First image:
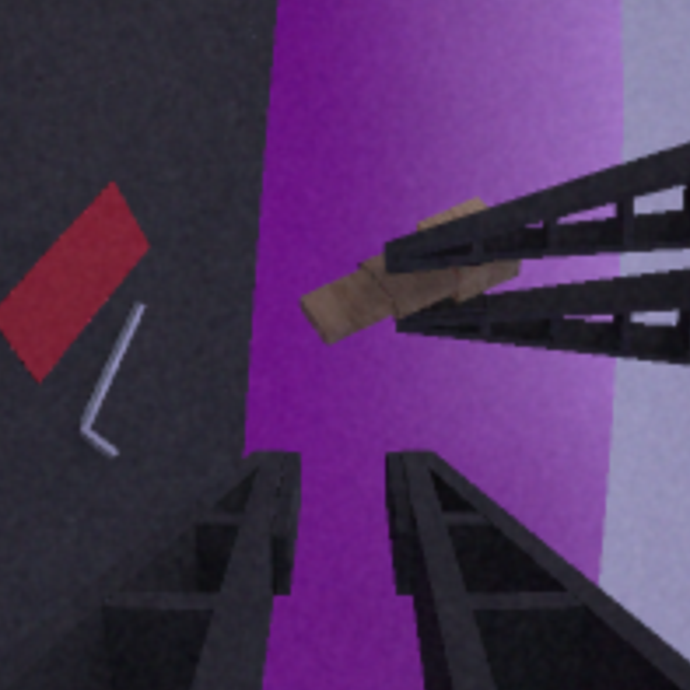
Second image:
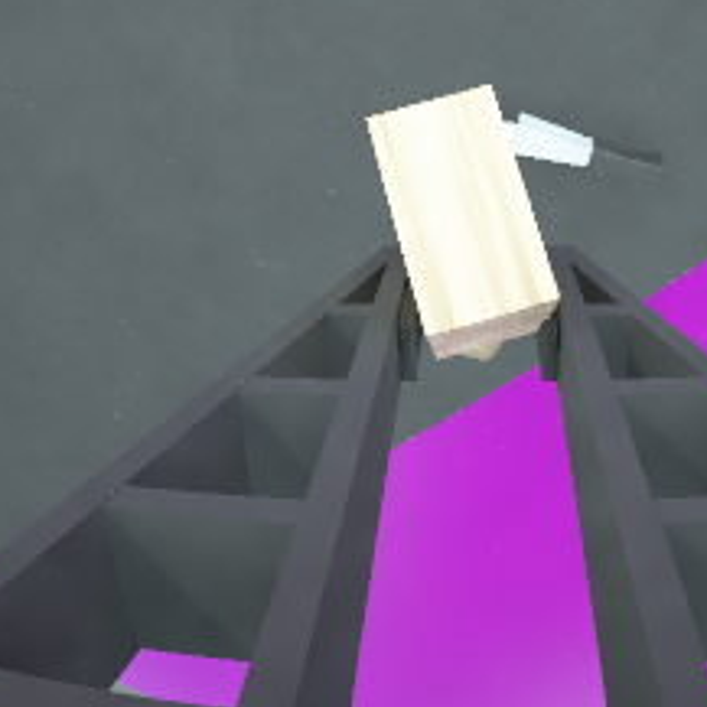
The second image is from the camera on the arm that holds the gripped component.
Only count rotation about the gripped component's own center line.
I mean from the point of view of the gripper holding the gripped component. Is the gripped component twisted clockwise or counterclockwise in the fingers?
Counterclockwise
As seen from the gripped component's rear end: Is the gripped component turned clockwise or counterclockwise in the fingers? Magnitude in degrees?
16° counterclockwise
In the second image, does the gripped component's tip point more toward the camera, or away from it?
Away
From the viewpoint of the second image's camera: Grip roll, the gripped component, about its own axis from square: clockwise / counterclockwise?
Counterclockwise
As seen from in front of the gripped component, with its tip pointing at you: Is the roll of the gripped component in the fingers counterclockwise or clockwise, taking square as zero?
Clockwise
